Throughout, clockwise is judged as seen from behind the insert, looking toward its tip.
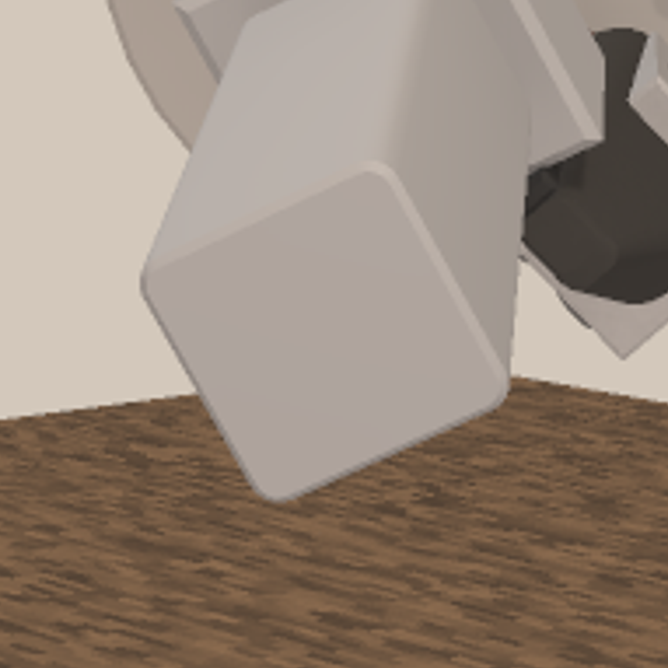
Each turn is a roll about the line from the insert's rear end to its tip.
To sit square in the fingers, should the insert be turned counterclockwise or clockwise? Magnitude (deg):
16 degrees clockwise

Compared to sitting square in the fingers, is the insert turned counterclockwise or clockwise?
counterclockwise
